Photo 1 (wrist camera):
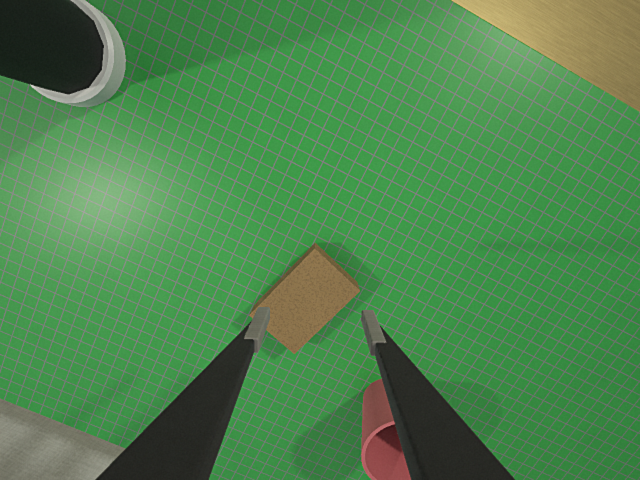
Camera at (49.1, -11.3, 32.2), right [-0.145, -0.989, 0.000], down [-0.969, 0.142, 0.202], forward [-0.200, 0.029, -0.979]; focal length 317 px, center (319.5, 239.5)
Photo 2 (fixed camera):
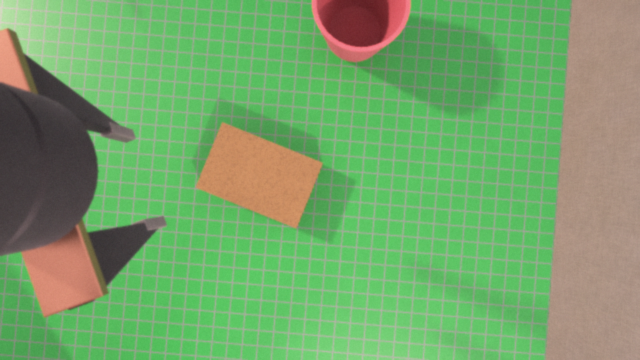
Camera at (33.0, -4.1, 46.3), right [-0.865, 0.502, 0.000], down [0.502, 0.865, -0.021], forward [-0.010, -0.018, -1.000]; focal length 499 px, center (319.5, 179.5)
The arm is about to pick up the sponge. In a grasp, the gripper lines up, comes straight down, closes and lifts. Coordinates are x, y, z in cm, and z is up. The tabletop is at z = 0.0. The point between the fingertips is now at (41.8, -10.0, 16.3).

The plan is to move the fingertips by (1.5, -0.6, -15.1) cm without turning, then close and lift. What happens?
The fingers miss it, and close on air.

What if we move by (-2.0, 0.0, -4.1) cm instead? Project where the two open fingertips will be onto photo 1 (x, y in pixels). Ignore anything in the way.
(284, 313) and (356, 315)

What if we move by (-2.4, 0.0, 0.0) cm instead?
(277, 352) and (366, 355)
